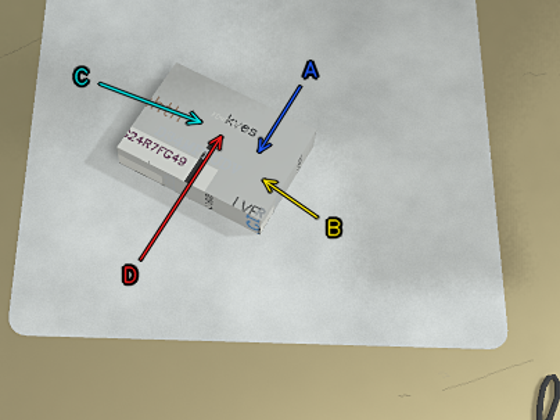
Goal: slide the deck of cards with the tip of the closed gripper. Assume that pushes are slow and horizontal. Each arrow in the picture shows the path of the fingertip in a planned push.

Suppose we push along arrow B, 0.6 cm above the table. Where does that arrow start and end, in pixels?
From (317, 217) to (264, 180)

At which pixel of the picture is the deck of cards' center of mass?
(217, 146)

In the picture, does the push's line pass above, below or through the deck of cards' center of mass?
Through it

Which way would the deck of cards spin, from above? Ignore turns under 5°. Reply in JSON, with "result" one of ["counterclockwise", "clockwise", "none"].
{"result": "none"}
